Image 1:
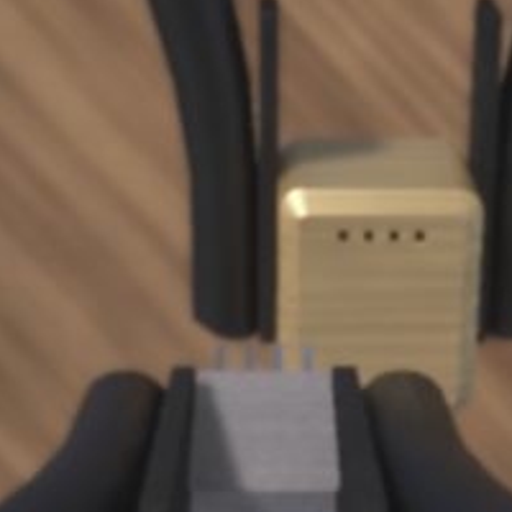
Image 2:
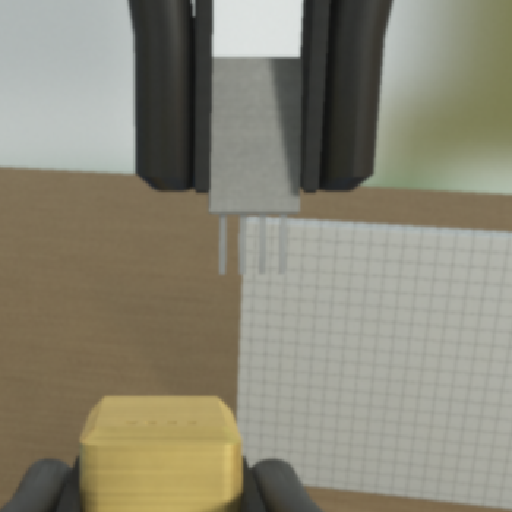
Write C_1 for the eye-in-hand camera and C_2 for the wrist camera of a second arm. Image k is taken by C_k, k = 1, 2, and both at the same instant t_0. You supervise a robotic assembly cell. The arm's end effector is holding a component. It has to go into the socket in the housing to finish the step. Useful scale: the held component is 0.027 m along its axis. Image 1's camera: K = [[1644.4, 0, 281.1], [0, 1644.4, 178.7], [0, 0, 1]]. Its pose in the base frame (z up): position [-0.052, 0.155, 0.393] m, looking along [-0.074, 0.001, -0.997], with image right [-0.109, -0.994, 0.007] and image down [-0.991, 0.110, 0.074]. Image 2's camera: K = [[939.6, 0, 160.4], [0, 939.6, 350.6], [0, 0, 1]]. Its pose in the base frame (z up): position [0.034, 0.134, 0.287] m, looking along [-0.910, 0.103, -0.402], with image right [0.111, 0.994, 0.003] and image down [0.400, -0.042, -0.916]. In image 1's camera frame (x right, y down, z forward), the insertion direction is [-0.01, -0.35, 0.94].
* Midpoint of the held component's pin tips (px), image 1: (264, 348)
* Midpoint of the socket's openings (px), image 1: (381, 237)
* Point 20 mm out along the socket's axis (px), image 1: (396, 325)
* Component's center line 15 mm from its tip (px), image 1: (263, 431)
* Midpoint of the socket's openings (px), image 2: (161, 422)
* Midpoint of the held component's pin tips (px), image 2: (252, 274)
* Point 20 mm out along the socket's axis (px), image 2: (161, 263)
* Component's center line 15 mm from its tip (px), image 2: (253, 154)
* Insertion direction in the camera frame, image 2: [0.00, 0.99, 0.13]
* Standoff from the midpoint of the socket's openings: 18.5 mm
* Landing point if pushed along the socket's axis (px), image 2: (250, 417)
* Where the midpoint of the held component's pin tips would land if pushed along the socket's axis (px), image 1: (264, 264)

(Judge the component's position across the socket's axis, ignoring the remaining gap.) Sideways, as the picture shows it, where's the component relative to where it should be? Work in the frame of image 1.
Too far left

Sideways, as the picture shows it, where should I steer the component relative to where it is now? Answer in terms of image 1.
Further right

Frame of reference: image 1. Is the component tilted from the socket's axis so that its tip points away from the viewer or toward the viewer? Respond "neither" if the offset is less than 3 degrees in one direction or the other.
neither

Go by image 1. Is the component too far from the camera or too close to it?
Too far from the camera, by 1.9 mm.

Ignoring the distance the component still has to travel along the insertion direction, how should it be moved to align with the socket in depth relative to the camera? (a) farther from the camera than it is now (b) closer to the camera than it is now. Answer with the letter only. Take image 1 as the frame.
b

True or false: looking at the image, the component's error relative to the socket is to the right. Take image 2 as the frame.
True

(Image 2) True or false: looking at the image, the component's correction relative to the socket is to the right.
False
